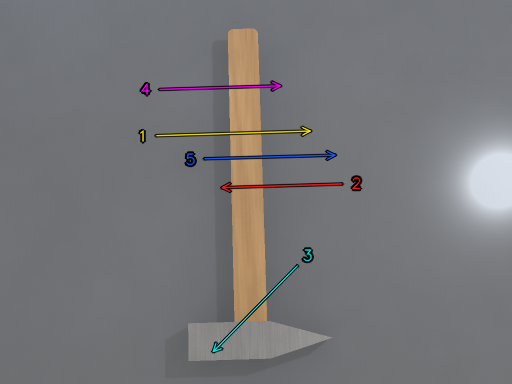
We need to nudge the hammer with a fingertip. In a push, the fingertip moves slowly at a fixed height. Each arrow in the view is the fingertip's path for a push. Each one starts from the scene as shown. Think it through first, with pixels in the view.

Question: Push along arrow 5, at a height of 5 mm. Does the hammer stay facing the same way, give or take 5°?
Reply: Center of mass: [246, 318]
Path: [204, 158] to [334, 155]
Looking along the push, its line passes 100 mm left of the center of mass.
Pushing on the left turns it clockwise.
Answer: No.

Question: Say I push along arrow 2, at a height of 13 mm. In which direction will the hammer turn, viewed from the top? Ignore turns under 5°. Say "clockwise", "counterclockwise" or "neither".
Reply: Center of mass: [246, 318]
Path: [342, 184] to [222, 187]
Looking along the push, its line passes 79 mm right of the center of mass.
Pushing on the right turns it counterclockwise.
Answer: counterclockwise
